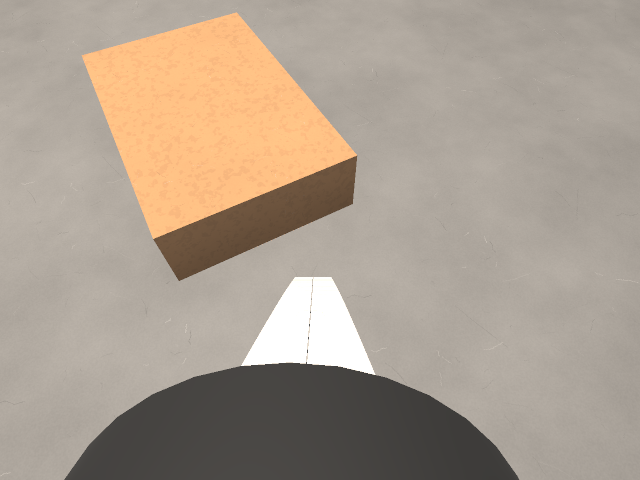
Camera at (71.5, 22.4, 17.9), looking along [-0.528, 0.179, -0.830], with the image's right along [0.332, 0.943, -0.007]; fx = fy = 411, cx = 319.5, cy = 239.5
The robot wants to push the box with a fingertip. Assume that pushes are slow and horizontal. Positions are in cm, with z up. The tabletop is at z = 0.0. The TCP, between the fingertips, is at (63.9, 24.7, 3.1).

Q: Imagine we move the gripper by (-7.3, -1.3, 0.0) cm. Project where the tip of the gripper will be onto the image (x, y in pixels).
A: (240, 166)

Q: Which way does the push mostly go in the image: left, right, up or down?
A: up

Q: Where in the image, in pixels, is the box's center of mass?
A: (212, 126)

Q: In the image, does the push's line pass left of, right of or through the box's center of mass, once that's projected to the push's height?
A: Through it

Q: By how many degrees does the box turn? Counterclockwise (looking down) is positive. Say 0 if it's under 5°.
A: 0

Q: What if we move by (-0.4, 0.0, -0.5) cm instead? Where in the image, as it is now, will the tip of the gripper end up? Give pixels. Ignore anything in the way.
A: (310, 279)

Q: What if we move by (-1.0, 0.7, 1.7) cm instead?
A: (320, 234)
